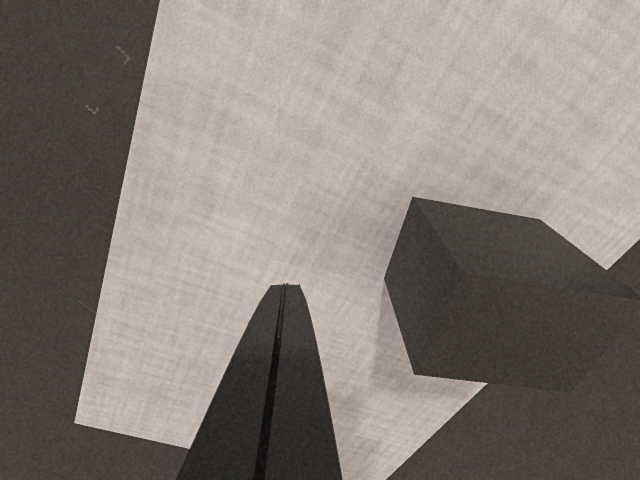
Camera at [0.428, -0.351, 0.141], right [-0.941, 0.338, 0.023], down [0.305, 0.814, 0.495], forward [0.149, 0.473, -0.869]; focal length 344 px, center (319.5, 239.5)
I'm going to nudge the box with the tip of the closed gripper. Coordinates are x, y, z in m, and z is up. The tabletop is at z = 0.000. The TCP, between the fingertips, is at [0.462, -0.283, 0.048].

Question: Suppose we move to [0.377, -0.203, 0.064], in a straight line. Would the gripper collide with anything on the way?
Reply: Yes

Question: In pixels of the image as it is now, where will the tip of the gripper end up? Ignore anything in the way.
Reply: [576, 416]

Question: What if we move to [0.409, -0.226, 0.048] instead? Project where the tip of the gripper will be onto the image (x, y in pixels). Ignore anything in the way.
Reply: [463, 363]

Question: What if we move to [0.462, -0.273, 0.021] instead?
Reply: [298, 272]

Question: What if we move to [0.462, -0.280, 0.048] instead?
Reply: [289, 302]

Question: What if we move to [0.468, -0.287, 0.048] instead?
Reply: [266, 293]

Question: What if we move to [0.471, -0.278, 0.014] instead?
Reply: [276, 261]

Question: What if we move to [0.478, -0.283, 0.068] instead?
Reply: [233, 355]

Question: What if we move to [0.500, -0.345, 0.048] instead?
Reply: [73, 169]

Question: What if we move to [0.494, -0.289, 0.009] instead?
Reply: [220, 250]
